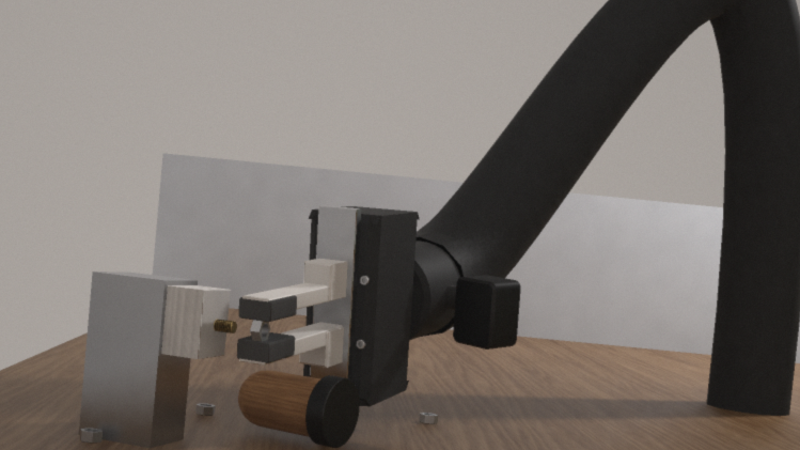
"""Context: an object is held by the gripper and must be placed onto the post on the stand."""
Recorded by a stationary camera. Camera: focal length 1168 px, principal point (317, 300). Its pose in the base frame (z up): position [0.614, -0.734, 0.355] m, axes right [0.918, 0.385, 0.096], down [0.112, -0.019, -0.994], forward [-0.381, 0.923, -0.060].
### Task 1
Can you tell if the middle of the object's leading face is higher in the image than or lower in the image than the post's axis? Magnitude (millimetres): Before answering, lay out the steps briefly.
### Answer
Leading end at (255, 329), post at (234, 327)
Gap along the axis ≈ 8.9 mm
Pushed straight on, it lands at (238, 327)
Its miss has a component of 1.0 px toward the top of the picture
Scale that way ≈ 2.14 px/mm
Offset = 1.0 / 2.14 = 0.5 mm
=> Higher, 0.5 mm

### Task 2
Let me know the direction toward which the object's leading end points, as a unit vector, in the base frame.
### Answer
[-1.00, 0.06, -0.01]

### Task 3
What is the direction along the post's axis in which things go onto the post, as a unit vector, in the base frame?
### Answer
[-1.00, 0.00, 0.00]

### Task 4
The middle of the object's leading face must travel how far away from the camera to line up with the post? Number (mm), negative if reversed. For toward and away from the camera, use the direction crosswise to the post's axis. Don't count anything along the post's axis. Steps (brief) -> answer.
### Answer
Leading end at (255, 329), post at (234, 327)
Gap along the axis ≈ 8.9 mm
Pushed straight on, it lands at (238, 327)
Its miss has a component of 3.8 px further from the camera
Scale that way ≈ 0.94 px/mm
Offset = 3.8 / 0.94 = 4.0 mm
=> -4.0

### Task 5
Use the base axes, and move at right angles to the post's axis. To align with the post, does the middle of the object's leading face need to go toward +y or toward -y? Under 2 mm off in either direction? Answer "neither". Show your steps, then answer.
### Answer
Move toward the bottom of the picture ≈ 0.5 mm, along [0.00, -0.10, -1.00]
Move further from the camera ≈ -4.1 mm, along [0.00, 1.00, -0.10]
y: 0.5 × -0.1 + -4.1 × 1.0 = -4.1 mm
=> -y
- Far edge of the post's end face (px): (237, 327)
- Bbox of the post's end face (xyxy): [231, 321, 237, 333]
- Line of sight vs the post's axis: 64°
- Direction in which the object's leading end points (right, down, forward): [-0.89, -0.10, 0.43]
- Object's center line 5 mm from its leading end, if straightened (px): (265, 330)
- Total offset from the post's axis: 4.1 mm
